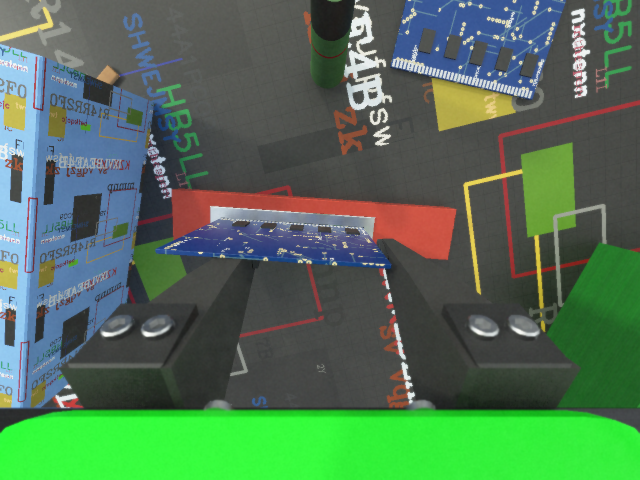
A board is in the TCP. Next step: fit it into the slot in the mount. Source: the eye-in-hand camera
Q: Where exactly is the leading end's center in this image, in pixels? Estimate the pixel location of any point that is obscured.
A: [292, 224]
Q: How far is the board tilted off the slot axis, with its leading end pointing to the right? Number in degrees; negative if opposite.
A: 0
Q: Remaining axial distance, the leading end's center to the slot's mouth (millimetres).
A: Hard to tell from nearly end-on: about 0 to 17 mm. A look from the side would settle it.
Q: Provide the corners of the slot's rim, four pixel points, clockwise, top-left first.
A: [221, 217], [362, 227], [362, 232], [221, 222]
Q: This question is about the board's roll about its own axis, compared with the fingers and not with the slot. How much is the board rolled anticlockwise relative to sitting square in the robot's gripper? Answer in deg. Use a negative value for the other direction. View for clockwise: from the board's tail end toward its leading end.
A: -4
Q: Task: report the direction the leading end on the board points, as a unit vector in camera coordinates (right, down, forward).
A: [0.00, -0.23, 0.97]
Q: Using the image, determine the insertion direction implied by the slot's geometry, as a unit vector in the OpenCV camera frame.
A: [0.00, -0.23, 0.97]
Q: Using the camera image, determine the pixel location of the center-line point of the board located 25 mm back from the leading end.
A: [287, 233]
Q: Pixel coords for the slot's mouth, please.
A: [292, 224]
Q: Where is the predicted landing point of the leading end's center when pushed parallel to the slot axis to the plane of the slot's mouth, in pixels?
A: [292, 223]
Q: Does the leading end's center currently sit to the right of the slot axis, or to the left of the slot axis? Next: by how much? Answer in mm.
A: right, 0.1 mm
